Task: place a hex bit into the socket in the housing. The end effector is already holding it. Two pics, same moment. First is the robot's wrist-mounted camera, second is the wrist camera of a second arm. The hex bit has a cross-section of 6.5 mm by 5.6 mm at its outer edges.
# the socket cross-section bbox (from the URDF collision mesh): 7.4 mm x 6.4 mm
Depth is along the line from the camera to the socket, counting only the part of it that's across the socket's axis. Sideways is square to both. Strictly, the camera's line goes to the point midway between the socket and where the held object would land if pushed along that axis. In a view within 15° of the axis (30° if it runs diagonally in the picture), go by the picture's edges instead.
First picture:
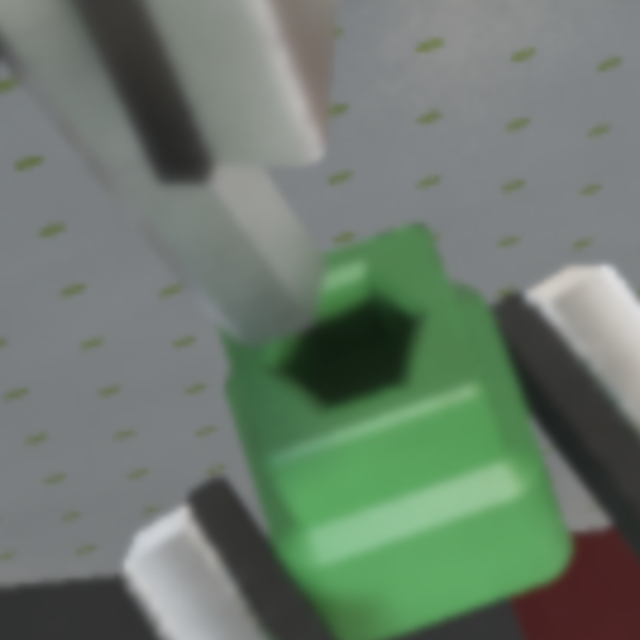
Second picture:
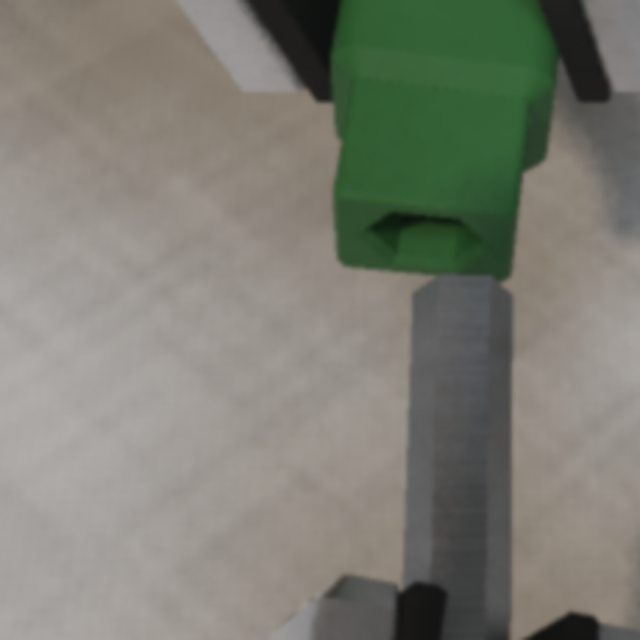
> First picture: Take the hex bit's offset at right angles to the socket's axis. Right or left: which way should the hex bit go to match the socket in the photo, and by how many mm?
Right, 2 mm

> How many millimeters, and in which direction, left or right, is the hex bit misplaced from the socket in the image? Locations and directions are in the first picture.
2 mm, left

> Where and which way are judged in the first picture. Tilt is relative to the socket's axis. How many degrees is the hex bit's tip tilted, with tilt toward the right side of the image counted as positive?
5°

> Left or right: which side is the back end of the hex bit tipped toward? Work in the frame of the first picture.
Left

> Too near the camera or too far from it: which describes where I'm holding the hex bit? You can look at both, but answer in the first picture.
Too far from it.

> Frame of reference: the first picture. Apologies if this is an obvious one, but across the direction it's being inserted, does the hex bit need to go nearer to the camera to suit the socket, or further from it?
nearer
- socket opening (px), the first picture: (344, 338)
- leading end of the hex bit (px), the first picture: (268, 292)
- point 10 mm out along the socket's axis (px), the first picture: (303, 246)
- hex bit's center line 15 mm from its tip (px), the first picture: (167, 156)
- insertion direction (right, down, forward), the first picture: [0.03, 0.44, 0.90]
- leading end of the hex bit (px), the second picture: (463, 288)
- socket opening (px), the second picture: (425, 242)
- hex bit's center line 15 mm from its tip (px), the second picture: (458, 501)
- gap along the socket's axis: 2 mm
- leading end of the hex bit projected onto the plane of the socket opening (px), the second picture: (465, 266)
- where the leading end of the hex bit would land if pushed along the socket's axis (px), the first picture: (275, 307)

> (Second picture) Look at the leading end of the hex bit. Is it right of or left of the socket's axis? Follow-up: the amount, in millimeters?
3 mm right
